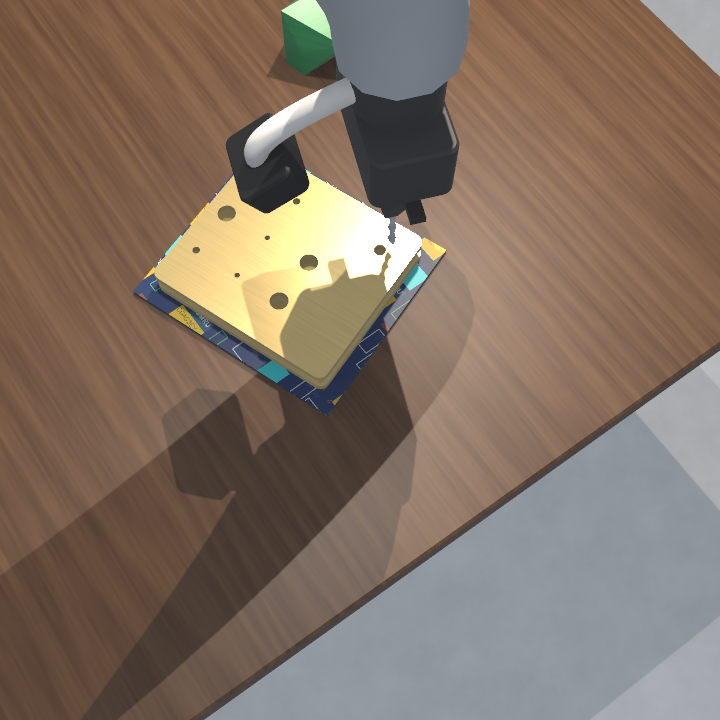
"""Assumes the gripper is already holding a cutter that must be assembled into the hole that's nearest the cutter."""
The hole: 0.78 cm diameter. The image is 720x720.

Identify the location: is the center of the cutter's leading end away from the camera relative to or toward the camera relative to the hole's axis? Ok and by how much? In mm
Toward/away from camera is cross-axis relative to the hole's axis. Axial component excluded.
1.7 mm away
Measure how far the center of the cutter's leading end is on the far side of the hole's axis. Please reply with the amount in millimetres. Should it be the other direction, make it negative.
1.7
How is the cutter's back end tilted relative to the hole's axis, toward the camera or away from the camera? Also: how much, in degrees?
1° toward
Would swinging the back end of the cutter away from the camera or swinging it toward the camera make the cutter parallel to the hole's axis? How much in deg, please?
1° away
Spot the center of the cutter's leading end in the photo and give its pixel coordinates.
[391, 240]
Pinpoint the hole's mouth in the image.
[379, 249]
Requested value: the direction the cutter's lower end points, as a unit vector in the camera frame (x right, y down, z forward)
[0.02, 0.37, 0.93]
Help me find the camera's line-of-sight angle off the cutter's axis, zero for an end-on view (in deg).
29
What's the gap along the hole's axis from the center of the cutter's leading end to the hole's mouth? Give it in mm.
10.5 mm
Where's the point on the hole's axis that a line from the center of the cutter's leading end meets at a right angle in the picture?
[380, 242]
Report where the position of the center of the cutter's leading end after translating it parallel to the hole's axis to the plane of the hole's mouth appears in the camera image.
[391, 248]
